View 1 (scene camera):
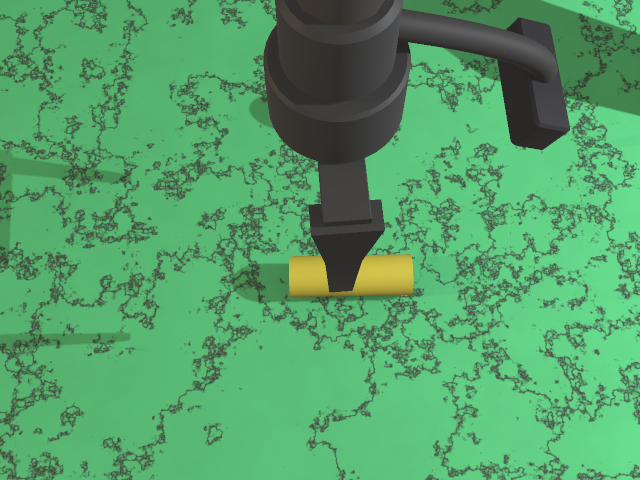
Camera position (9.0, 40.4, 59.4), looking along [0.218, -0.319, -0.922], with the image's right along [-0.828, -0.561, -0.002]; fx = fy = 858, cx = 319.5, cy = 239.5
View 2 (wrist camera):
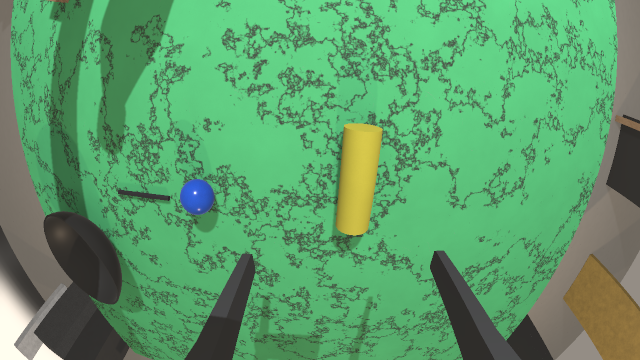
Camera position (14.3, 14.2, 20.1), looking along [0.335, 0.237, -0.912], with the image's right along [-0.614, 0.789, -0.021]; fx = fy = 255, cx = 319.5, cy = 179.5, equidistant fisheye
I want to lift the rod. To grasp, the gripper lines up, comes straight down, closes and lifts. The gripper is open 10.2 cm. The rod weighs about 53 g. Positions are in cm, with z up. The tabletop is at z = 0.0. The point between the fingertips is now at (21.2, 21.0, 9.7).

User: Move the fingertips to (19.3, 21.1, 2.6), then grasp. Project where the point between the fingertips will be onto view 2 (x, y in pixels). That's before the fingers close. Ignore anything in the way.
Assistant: (357, 184)

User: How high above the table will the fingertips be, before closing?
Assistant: 2.6 cm

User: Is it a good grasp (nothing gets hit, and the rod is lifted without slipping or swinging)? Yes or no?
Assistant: No

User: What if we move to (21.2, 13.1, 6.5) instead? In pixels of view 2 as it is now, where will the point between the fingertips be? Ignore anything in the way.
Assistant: (239, 159)

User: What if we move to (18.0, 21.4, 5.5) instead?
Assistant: (377, 191)
